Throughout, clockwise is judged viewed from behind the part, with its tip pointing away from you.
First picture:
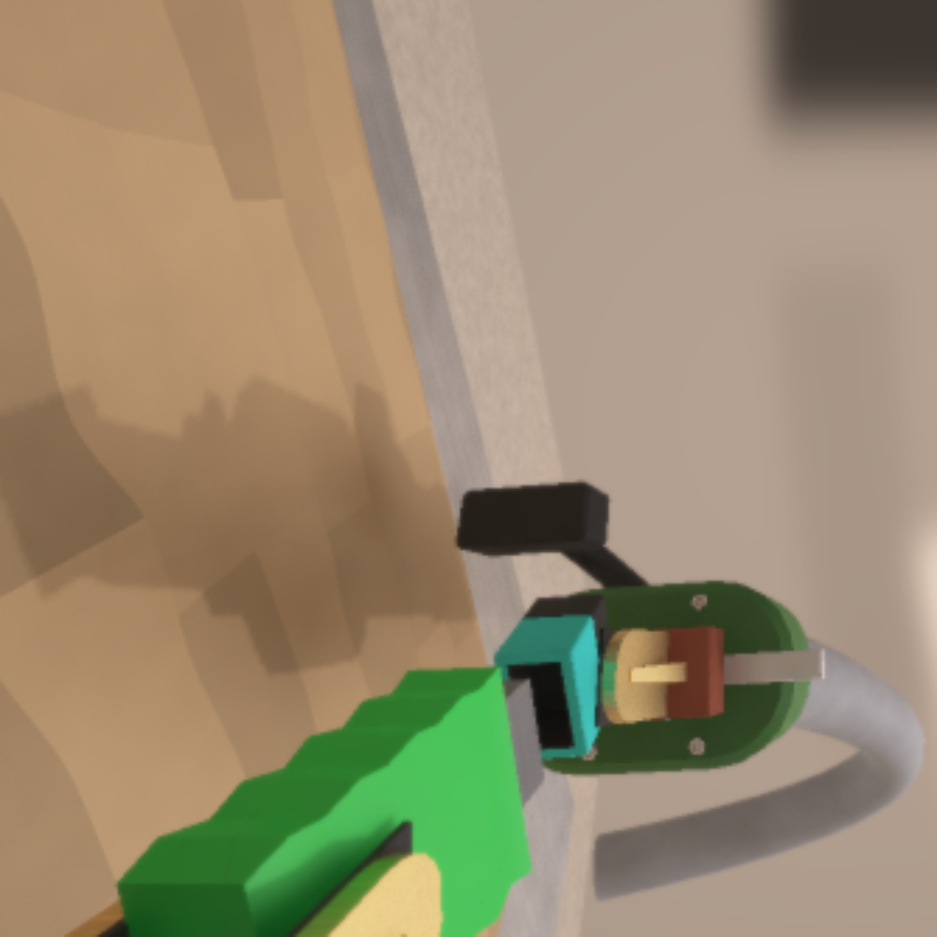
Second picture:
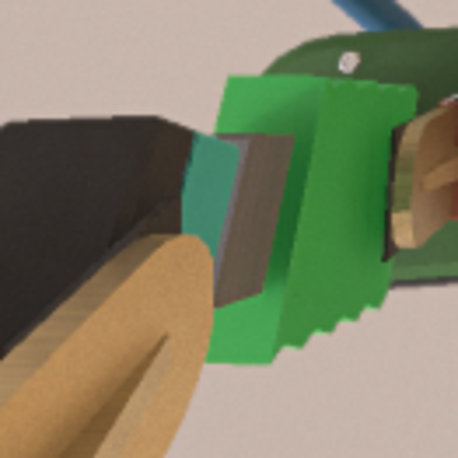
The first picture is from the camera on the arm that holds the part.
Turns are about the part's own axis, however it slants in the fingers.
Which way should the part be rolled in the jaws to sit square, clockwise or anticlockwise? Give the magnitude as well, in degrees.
4° clockwise
